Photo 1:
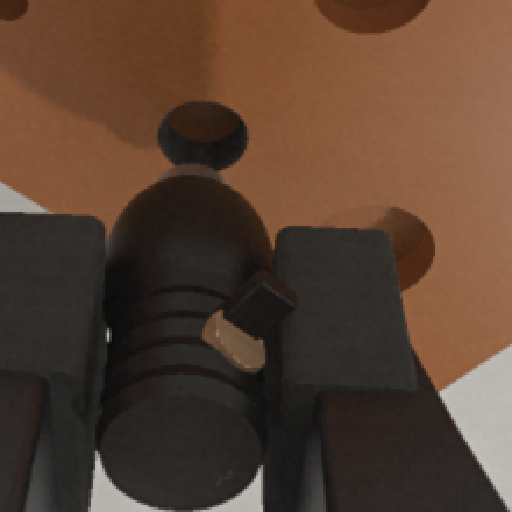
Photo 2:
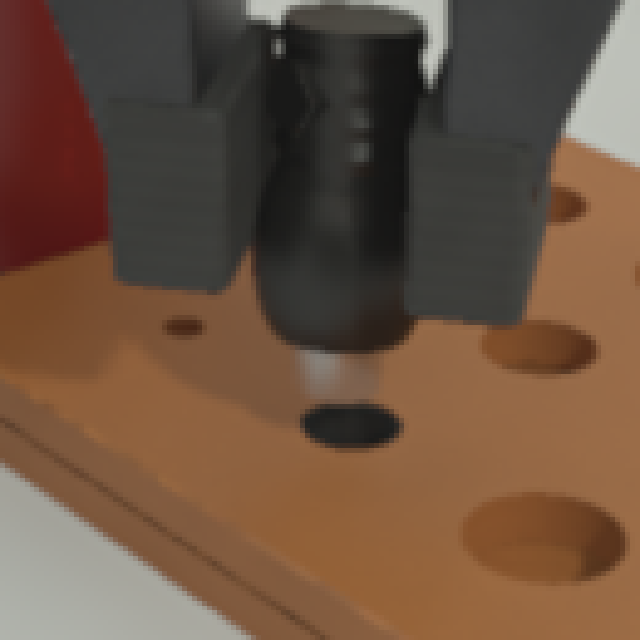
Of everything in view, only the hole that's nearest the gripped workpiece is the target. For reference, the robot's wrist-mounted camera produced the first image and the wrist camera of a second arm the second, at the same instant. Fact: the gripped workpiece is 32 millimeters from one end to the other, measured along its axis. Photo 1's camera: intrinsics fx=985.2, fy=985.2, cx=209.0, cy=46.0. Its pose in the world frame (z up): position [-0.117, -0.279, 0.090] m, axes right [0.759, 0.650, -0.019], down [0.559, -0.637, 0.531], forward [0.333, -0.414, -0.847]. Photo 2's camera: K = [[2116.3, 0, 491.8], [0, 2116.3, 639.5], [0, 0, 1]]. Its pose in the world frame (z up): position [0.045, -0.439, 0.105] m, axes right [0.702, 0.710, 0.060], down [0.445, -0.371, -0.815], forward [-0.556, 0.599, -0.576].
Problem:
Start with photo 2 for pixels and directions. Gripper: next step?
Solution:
Swing the gripped workpiece's rear end 6° closer to the camera, pivoting on its tip. Shift the gripped workpiece 1.4 mm right and 2.9 mm farther from the camera. Then slide it straight in.
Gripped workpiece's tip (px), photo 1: [191, 196]
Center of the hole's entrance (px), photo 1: [202, 137]
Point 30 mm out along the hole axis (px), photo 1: [193, 377]
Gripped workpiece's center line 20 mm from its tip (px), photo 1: [185, 338]
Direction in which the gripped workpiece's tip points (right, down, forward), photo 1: [0.01, -0.44, 0.90]
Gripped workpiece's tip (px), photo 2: [336, 386]
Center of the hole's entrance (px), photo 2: [351, 424]
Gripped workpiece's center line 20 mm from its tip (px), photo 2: [347, 161]
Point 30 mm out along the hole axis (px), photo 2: [359, 103]
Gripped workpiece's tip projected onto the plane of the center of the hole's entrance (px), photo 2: [335, 440]
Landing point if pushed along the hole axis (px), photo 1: [193, 161]

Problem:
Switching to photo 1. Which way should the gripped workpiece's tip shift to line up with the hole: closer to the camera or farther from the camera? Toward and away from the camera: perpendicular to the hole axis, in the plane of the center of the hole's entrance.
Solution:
Closer
